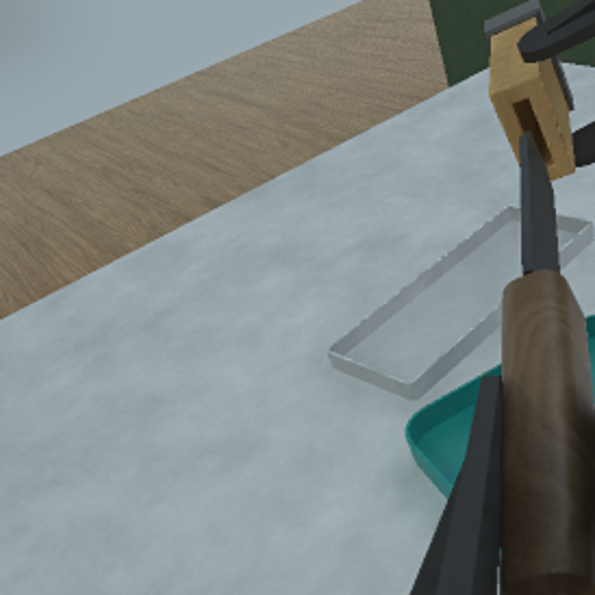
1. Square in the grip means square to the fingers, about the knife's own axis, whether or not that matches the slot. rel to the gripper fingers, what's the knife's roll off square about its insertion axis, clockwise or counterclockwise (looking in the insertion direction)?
counterclockwise

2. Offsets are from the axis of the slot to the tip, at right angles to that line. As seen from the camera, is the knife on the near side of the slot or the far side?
near

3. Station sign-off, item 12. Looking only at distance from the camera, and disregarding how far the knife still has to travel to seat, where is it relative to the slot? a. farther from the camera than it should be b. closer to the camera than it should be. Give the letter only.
b

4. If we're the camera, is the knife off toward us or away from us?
toward us
